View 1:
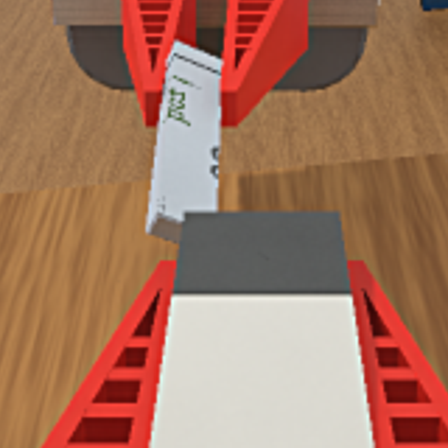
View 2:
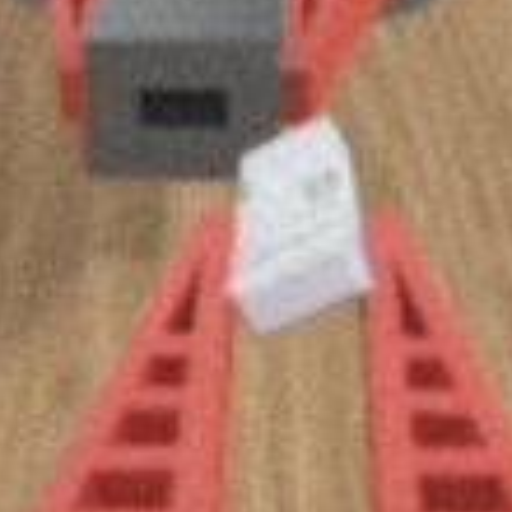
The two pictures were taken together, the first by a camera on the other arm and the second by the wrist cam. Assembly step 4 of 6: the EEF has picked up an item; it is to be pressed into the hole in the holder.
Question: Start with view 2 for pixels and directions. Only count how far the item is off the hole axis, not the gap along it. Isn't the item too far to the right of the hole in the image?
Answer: Yes

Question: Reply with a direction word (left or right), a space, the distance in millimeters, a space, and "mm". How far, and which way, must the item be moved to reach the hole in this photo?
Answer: left 13.6 mm

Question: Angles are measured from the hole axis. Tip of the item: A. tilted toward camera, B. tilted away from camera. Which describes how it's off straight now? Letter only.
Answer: B

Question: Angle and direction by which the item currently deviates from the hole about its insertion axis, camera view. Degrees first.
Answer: 26° counterclockwise

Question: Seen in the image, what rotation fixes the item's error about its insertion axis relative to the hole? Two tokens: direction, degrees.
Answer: clockwise 26

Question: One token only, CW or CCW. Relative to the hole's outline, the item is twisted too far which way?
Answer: CCW

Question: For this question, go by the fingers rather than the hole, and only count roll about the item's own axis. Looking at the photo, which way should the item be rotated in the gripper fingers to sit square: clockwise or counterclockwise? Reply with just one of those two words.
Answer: clockwise
